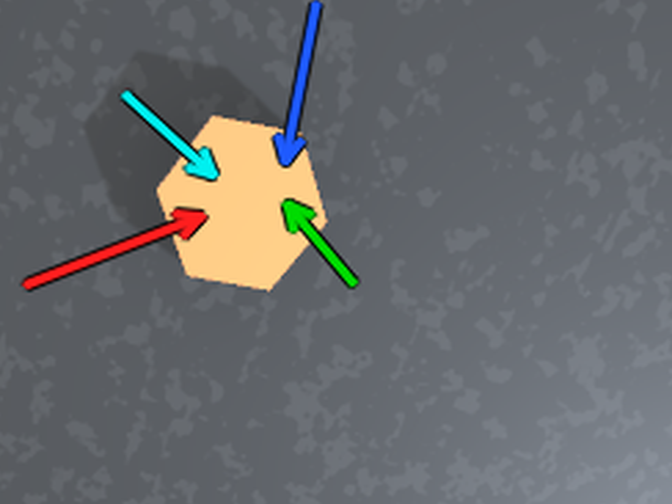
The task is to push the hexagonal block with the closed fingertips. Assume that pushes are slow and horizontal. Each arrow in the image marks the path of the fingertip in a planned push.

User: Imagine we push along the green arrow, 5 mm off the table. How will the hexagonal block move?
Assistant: It slides, and turns counterclockwise by about 15° (seen from above).
